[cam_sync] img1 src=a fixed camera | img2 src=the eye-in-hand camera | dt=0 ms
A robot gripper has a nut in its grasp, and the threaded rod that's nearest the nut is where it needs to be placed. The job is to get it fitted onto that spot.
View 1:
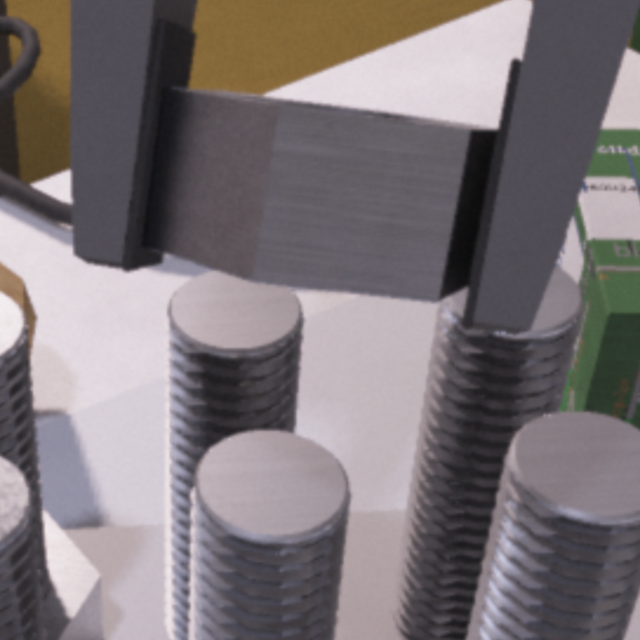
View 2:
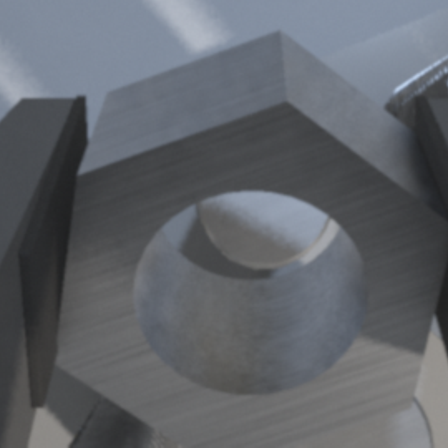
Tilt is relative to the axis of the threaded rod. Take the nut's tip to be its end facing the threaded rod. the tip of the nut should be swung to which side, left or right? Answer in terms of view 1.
right

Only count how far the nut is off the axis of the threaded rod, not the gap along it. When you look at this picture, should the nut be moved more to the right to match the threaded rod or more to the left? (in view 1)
left

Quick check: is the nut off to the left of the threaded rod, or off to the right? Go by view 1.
It's off to the right.

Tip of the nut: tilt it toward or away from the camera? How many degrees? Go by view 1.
Away, 29°

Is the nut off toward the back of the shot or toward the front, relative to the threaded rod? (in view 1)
Toward the front

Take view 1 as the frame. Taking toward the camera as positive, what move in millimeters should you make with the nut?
-0.7 mm

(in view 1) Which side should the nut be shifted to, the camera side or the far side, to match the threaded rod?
The far side, 0.7 mm.
